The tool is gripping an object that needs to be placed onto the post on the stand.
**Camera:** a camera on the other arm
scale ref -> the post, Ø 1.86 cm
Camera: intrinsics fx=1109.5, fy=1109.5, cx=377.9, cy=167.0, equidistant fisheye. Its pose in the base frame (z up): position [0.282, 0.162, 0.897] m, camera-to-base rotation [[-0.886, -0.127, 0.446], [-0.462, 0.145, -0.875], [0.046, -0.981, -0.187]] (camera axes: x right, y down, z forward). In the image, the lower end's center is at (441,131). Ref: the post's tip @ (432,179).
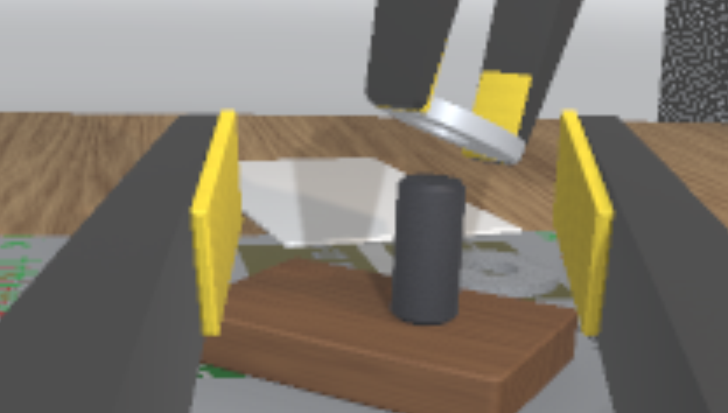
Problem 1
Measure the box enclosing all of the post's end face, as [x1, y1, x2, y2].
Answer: [403, 173, 460, 185]
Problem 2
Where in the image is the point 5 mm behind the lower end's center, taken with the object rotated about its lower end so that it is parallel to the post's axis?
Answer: (442,113)
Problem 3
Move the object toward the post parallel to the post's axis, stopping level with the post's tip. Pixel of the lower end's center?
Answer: (439,176)
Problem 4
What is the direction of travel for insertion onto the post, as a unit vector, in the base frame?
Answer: [0.00, 0.00, -1.00]
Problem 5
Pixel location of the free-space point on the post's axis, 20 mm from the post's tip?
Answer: (436,105)
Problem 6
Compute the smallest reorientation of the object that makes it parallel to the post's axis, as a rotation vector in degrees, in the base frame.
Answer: [-20, 13, 0]
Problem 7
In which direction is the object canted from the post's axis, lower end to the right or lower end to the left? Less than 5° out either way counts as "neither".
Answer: Left
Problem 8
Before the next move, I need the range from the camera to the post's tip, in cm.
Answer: 29.8 cm
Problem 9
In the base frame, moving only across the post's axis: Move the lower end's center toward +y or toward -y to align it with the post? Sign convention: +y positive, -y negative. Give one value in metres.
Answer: +0.0049
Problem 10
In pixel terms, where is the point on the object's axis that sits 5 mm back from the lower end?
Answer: (448,114)
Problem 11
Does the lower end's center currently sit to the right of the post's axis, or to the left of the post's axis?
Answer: Right
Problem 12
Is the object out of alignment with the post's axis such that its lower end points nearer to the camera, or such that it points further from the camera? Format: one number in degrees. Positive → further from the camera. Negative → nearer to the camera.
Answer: -14
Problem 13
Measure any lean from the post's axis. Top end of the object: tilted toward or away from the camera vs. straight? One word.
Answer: away
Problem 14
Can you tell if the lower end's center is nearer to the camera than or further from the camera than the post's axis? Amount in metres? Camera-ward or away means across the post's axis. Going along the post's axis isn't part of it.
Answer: Hard to tell from this view: probably between 0.0010 m further and 0.0210 m further. I'd look again from closer, or from another side.
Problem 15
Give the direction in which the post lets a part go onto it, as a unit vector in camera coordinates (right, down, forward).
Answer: [-0.05, 0.98, 0.19]
